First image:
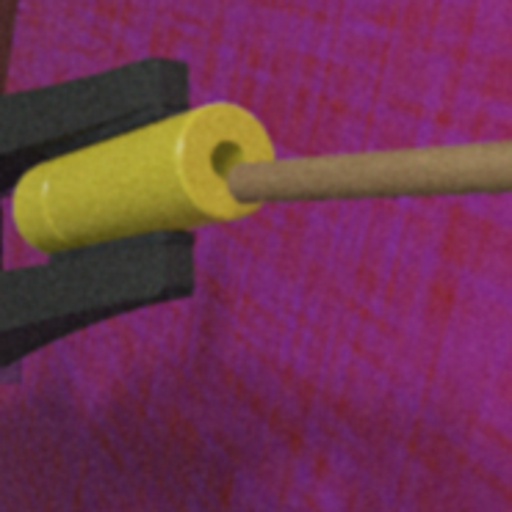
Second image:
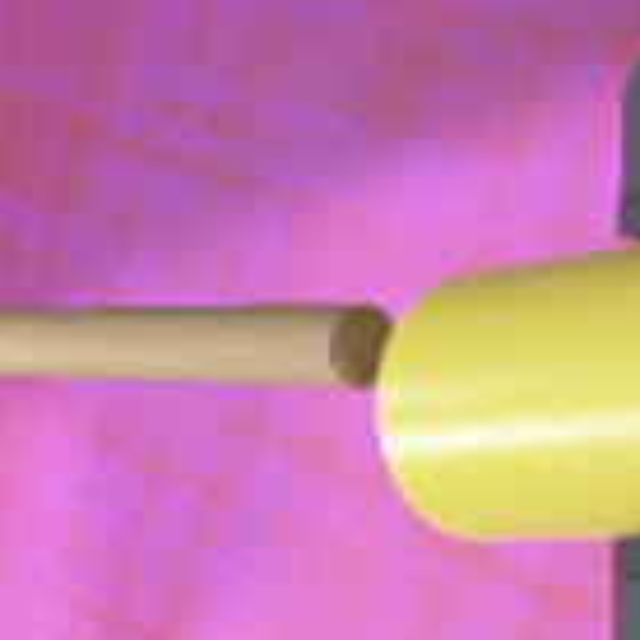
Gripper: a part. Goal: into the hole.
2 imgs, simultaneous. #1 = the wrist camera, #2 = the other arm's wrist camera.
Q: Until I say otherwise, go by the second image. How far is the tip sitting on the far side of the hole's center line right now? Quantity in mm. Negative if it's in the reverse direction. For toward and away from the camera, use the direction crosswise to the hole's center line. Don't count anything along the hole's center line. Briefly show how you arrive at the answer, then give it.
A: The second image: tip at (371, 346), hole at (474, 407)
The first image: tip at (240, 183), hole at (228, 160)
Let g be the gap along the axis, d the offset away from the second image's camera, and s the offset downward in the second image
s ≈ -3.8 mm
In the second image it looks 4.8 mm out along the axis: 0.73 g - 0.69 d - 0.01 s = 4.8
In the first image it looks 0.6 mm out along the axis: 0.59 g + 0.74 d + 0.33 s = 0.6
Solving: g = 5.1 mm, d = -1.5 mm
So: -1.5

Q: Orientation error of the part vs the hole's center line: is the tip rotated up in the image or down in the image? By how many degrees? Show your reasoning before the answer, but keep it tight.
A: Tip at (371, 346)
30 mm back along its center line: (51, 342)
If it were straight, that would be at (31, 390)
The difference has a component of 45.1 px up in the image
At about 15.21 px/mm, that's 45.1 / 15.21 = 3.0 mm
Its rear end leans asin(3.0 / 30) = 6° that way, so its tip points down in the image
So: Down, 6°

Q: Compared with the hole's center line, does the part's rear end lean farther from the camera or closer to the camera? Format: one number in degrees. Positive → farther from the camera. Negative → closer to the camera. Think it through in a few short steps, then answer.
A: Tip at (371, 346)
30 mm back along its center line: (51, 342)
If it were straight, that would be at (31, 390)
The difference has a component of 21.9 px farther from the camera
At about 12.49 px/mm, that's 21.9 / 12.49 = 1.8 mm
Its rear end leans asin(1.8 / 30) = 3° that way, so its tip points closer to the camera
So: 3
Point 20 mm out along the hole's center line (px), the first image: (340, 129)
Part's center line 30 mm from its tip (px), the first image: (442, 170)
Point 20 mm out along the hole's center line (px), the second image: (211, 430)
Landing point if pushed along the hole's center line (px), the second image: (445, 336)
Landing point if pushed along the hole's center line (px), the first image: (214, 189)

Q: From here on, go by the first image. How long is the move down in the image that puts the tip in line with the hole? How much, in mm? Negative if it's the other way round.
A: -2.8

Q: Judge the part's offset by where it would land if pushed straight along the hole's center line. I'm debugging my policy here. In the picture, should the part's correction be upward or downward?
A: Upward

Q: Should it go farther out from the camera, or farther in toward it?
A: Farther out from the camera, 2.9 mm.

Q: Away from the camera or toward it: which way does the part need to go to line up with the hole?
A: away
